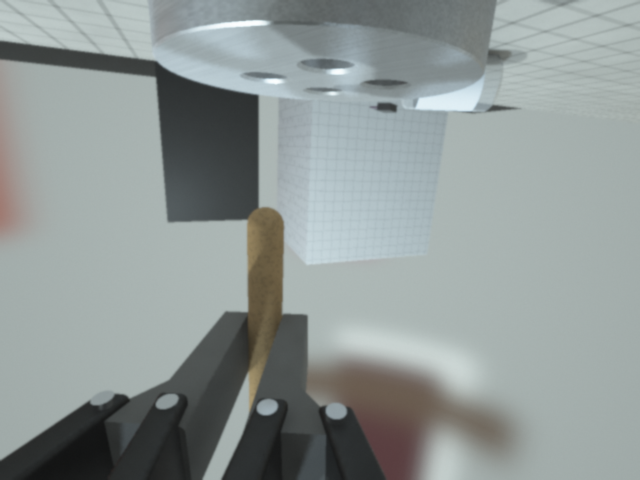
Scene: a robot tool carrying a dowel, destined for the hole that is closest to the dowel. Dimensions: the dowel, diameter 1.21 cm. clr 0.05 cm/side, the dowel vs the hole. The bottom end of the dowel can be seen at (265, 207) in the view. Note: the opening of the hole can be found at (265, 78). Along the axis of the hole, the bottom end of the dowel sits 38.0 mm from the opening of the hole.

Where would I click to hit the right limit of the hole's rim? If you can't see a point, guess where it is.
(288, 80)
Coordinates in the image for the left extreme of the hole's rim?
(242, 76)
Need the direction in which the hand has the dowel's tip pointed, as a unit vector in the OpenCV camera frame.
[0.05, -0.96, -0.27]
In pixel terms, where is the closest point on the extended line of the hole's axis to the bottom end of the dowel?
(265, 207)
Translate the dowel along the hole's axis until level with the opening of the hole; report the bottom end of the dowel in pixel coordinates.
(266, 78)
